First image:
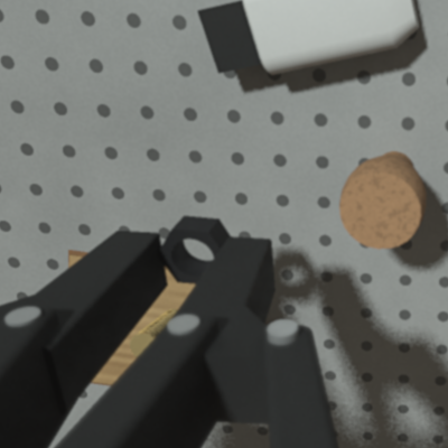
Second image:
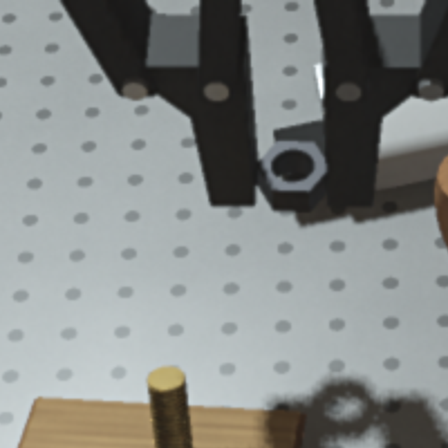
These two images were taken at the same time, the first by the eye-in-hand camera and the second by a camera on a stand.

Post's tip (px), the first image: [143, 346]

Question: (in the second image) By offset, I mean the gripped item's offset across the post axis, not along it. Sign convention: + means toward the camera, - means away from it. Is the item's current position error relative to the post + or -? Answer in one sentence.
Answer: The error is -.

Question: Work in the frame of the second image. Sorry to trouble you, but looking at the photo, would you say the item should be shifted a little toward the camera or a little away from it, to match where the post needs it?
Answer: toward
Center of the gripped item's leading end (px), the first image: [204, 242]

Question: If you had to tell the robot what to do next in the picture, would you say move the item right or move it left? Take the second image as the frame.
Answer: I'd say move it left.

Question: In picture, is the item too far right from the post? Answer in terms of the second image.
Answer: Yes

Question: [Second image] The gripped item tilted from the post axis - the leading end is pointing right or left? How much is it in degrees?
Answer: Right, 1°
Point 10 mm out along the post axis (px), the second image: [161, 337]
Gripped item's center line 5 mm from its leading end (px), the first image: [195, 253]
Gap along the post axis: 21 mm
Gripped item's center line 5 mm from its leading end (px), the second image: [293, 171]
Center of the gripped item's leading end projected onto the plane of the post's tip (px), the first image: [236, 224]
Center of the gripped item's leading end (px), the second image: [294, 188]

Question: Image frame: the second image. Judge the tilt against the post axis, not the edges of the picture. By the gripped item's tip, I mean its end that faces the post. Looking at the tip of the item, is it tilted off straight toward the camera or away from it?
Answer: Away
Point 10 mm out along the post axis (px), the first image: [124, 363]
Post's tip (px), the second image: [166, 377]
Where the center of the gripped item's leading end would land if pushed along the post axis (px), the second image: [298, 271]
